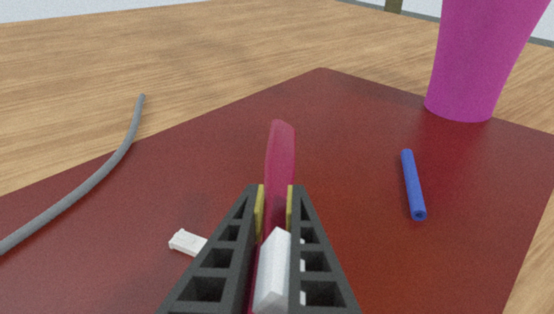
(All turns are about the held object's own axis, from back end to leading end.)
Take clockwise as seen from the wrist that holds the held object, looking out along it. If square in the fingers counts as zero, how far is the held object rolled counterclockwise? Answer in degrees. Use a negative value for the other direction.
-31
